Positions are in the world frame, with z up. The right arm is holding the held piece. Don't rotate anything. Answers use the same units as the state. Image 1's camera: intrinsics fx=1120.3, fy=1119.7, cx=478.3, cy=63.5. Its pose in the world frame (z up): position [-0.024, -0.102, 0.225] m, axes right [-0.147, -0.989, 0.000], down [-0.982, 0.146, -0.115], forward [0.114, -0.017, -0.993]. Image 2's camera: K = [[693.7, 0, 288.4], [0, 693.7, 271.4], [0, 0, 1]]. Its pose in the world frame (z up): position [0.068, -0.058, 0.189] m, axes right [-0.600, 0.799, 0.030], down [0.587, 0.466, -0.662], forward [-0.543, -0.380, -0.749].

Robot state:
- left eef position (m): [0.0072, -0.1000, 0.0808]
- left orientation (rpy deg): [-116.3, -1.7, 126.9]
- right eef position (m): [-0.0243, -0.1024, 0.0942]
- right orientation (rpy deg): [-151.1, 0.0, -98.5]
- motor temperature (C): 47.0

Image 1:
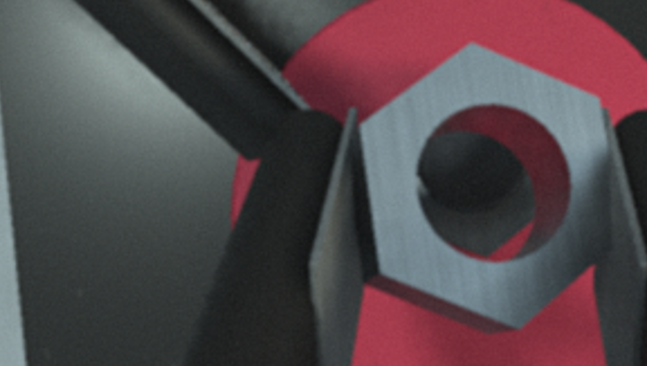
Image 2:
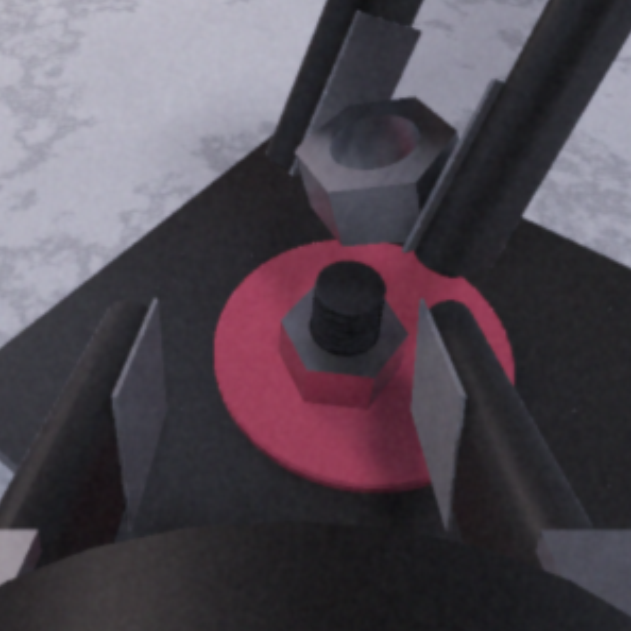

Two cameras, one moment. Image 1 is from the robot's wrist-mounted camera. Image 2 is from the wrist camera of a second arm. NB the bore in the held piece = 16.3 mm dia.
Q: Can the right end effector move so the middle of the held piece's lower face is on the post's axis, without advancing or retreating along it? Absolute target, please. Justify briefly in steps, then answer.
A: Now at [-0.0243, -0.1024, 0.0942]
Move by [0.0061, -0.0014, 0.0000]
x: -0.0243 + 0.0061 = -0.0182
y: -0.1024 - 0.0014 = -0.1038
z: 0.0942 + 0.0000 = 0.0942
Answer: [-0.0182, -0.1038, 0.0942]
